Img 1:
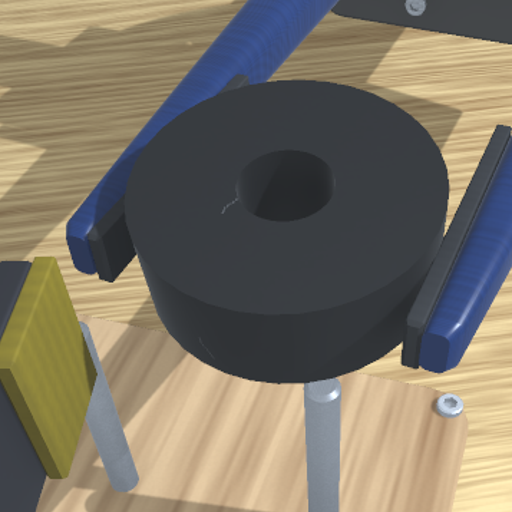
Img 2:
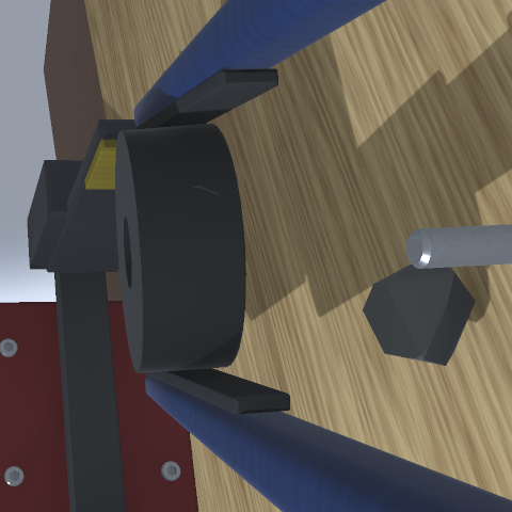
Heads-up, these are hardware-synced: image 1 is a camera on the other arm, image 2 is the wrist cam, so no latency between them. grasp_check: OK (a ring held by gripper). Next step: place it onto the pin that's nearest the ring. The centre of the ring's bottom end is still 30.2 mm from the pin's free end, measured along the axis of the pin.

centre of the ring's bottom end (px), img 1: x=293, y=263
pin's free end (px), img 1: x=322, y=384
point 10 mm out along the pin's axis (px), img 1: x=321, y=344
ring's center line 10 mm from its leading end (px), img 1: x=288, y=210
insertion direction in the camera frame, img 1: [0.02, 0.64, 0.77]
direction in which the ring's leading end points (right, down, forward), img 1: [0.05, 0.53, 0.85]
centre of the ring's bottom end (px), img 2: x=217, y=245
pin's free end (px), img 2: x=414, y=249
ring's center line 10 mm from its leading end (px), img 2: x=154, y=250
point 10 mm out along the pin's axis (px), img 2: x=353, y=252
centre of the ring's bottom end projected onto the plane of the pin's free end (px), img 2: x=397, y=236
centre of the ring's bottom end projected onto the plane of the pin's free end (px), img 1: x=299, y=401

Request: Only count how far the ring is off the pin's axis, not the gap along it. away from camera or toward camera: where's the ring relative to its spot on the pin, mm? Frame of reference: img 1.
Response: toward camera, 3 mm

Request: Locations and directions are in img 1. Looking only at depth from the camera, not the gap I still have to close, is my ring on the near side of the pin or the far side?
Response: It's on the near side.

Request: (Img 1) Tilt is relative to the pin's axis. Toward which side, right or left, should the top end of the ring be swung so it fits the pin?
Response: right

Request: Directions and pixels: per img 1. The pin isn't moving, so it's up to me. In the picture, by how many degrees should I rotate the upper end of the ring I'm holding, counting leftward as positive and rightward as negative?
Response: -2°

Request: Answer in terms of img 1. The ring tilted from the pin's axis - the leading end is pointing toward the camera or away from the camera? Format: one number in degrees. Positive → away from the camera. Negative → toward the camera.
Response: +8
